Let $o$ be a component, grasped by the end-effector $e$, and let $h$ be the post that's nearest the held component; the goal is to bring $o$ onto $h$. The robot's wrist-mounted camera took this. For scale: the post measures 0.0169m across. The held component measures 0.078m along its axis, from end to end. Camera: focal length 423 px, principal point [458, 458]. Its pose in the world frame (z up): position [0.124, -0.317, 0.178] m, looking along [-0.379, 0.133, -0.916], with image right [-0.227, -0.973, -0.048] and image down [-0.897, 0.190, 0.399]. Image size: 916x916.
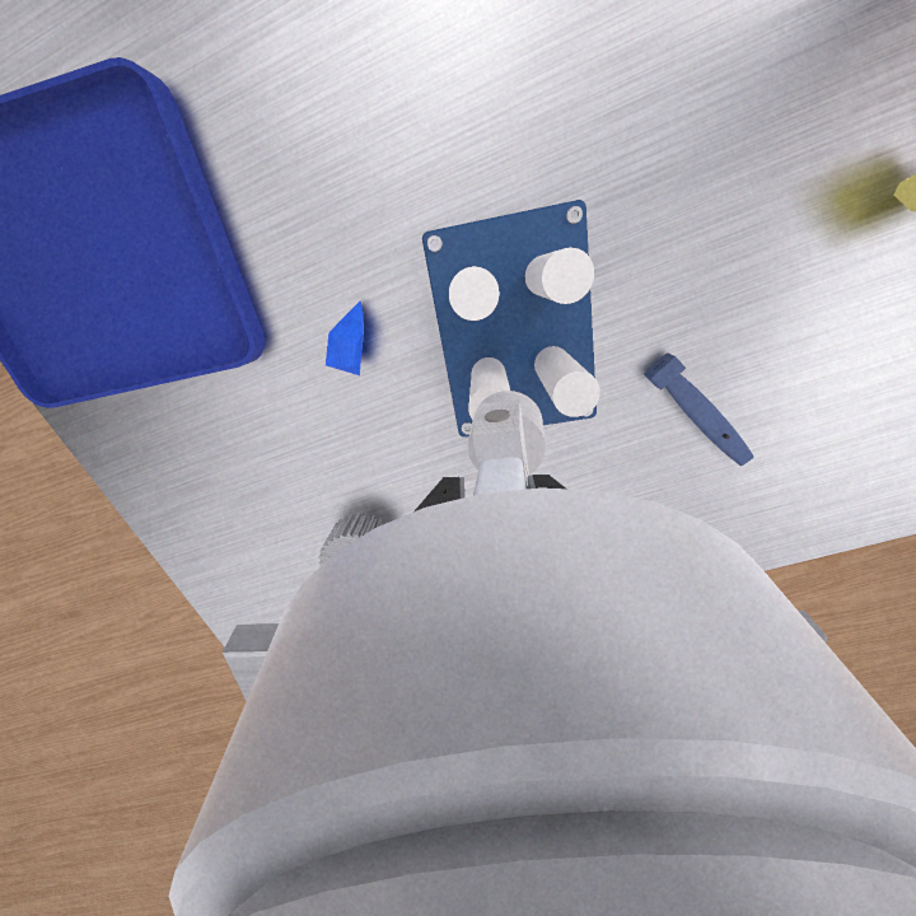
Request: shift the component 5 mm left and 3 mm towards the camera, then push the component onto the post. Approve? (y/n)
No. Tilt the component's tail end 5 degrees right and 5 degrees towards the camera, pivoting on its leading end. Then make that move, and slide it straight on.

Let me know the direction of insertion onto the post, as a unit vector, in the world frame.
[0.00, 0.00, -1.00]

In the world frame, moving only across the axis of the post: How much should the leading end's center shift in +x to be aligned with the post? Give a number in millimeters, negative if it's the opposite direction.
3

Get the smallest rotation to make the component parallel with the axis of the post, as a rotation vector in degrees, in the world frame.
[6, 5, 0]

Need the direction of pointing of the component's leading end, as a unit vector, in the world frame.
[0.08, -0.10, -0.99]

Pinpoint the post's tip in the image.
[491, 408]

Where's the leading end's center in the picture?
[507, 423]

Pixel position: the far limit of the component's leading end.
[511, 453]

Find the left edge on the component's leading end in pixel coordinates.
[473, 426]

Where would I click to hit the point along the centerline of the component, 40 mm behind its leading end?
[504, 484]

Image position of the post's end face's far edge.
[494, 429]

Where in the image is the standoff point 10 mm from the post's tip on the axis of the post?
[492, 416]

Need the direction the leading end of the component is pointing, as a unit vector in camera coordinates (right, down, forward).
[0.12, -0.49, 0.87]

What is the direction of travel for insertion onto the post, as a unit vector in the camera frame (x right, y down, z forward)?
[0.05, -0.40, 0.92]

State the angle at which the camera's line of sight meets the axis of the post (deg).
17 degrees

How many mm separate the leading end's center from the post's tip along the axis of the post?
11 mm

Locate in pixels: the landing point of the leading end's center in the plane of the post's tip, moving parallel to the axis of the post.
[505, 413]

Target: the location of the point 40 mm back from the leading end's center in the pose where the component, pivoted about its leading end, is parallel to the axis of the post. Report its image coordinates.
[516, 472]
